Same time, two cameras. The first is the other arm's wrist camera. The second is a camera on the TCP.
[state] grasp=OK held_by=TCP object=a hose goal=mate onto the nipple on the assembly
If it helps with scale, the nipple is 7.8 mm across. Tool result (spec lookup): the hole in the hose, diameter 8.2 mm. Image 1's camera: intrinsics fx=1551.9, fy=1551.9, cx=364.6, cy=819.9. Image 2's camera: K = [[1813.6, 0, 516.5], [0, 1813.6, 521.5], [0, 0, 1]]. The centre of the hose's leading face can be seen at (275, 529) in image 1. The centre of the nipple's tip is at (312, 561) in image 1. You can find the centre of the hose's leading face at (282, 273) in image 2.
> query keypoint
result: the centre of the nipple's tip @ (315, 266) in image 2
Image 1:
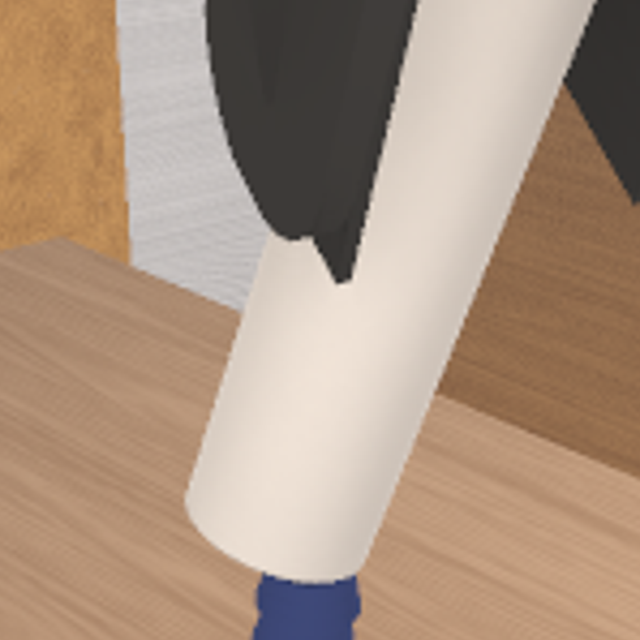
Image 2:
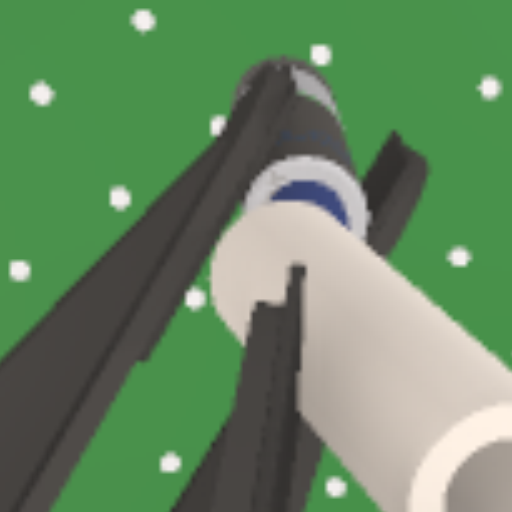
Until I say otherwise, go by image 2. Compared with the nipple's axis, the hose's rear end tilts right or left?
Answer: Right
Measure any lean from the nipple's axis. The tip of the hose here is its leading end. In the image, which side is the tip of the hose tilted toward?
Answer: Left
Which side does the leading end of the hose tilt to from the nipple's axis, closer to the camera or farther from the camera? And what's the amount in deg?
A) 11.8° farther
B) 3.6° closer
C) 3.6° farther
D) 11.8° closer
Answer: B
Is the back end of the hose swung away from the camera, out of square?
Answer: Yes
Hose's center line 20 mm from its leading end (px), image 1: (375, 255)
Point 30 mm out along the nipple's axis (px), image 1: (358, 140)
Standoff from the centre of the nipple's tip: 3.4 mm
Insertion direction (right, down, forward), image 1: [-0.11, 0.68, 0.72]
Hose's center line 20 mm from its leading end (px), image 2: (360, 352)
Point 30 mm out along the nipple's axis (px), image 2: (339, 386)
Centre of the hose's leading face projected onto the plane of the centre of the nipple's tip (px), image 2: (281, 262)
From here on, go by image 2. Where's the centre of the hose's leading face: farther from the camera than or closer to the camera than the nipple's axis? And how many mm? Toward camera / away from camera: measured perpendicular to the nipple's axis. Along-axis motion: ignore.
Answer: 0.9 mm closer
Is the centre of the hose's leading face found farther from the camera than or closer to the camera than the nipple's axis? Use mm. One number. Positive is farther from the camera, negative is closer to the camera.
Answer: -0.9
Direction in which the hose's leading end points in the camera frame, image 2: [-0.40, -0.42, 0.81]
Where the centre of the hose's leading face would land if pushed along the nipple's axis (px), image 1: (272, 568)
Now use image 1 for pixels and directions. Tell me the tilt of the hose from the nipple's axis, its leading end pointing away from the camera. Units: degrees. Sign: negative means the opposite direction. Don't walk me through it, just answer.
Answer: -6.8
